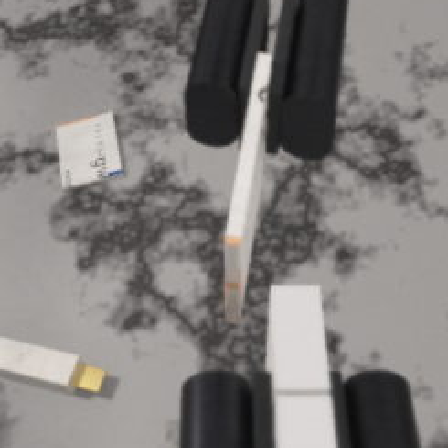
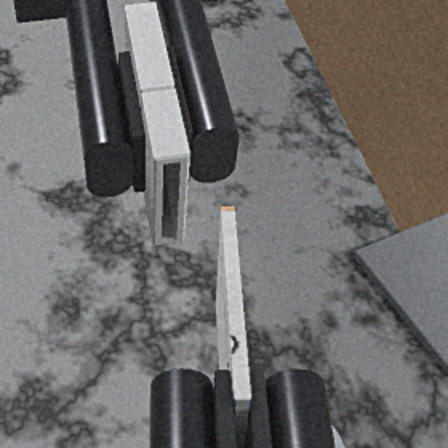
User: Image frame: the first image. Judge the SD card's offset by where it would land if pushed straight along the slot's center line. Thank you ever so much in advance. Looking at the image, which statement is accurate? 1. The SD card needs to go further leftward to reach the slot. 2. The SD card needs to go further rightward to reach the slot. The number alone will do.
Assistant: 2
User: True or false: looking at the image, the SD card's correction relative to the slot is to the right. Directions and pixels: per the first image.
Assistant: True
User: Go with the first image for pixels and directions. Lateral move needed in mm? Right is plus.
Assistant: 7 mm
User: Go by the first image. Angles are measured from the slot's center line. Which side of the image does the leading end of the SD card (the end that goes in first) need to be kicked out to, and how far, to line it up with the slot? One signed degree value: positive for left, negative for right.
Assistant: -10.3°
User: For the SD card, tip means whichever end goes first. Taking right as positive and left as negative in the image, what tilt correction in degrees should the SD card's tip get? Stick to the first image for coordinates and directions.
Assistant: 10.3°
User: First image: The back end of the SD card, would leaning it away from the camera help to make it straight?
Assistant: Yes
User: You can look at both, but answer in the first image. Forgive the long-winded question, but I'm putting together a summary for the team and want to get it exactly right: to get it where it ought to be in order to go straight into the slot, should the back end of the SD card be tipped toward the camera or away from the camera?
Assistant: Away
